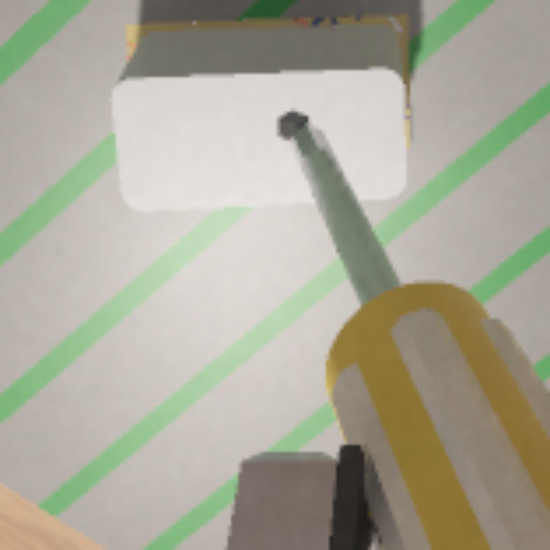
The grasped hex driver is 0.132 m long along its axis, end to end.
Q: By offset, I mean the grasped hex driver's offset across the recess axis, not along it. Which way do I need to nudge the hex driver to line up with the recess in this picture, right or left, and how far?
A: Left, 3 mm
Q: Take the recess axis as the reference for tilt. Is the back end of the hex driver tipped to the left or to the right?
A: right
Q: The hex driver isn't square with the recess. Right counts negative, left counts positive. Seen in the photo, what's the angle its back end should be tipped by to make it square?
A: 14°
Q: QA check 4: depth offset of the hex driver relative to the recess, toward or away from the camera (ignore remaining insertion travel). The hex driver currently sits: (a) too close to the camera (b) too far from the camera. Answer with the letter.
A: a
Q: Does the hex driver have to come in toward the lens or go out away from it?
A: out
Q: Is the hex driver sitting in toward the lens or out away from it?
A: in
